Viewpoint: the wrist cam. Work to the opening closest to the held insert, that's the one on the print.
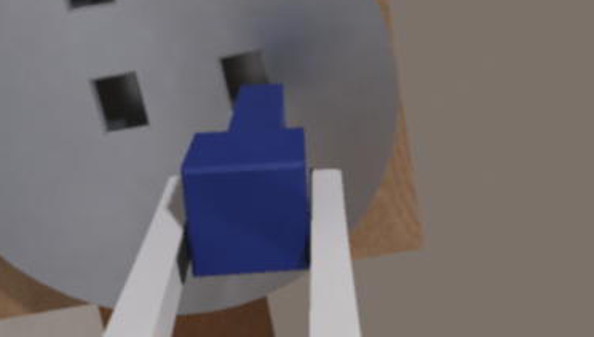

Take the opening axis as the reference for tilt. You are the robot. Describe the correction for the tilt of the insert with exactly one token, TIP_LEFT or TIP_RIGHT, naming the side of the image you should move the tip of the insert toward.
TIP_RIGHT
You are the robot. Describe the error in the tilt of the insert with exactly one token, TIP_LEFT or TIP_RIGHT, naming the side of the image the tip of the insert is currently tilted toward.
TIP_LEFT
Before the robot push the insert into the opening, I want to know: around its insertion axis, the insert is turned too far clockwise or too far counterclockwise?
Too far clockwise
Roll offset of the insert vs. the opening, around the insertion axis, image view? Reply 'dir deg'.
cw 8
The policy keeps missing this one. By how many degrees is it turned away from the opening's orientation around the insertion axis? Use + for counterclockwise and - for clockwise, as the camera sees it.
-8°
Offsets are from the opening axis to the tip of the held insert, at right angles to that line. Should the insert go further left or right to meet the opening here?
left
